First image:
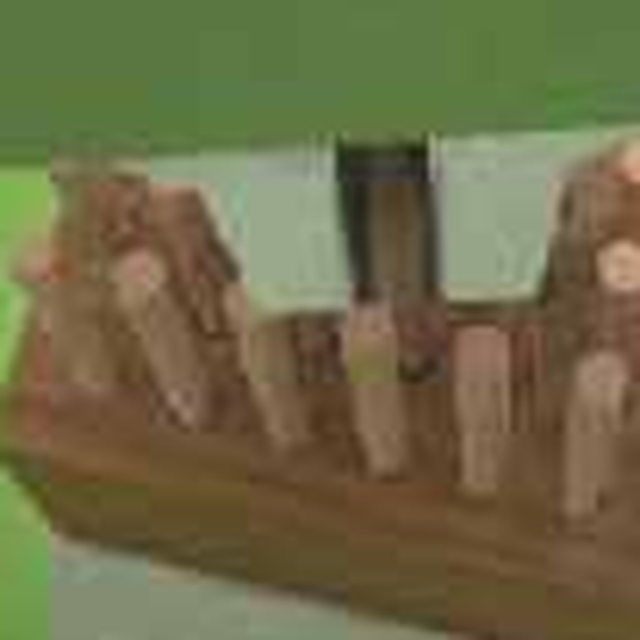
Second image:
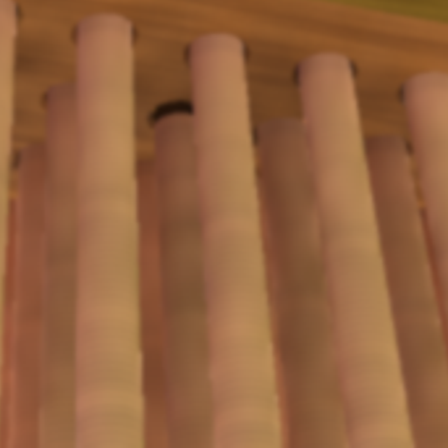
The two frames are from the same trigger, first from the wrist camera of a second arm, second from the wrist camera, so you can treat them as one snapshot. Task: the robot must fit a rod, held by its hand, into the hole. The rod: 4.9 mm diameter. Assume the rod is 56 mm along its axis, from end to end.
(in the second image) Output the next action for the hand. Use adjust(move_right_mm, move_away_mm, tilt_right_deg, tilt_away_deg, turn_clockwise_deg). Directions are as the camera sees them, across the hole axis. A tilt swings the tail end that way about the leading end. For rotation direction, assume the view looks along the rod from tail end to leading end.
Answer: adjust(0.0, -0.1, 0, 0, 0)
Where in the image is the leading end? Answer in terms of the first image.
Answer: [410, 351]
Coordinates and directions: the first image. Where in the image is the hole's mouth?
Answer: [410, 355]
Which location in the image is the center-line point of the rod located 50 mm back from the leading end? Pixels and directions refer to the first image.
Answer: [387, 155]
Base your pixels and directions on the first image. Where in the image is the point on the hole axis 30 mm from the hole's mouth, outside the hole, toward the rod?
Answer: [398, 249]
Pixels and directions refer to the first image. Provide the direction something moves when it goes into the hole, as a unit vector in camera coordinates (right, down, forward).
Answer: [0.19, 0.33, 0.92]
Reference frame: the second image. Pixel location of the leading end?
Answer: [179, 128]
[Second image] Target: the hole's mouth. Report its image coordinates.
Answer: [178, 118]
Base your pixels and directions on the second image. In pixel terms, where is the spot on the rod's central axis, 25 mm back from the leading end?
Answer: [194, 383]
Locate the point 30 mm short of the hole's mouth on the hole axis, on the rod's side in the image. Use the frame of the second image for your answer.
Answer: [196, 431]
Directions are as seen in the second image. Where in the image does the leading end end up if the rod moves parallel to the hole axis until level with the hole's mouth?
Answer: [178, 119]
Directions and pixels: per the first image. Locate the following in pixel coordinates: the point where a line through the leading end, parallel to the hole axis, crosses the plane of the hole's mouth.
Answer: [410, 355]
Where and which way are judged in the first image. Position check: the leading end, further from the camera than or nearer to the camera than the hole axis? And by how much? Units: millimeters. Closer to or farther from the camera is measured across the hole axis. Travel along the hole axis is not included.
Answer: further, 0.1 mm
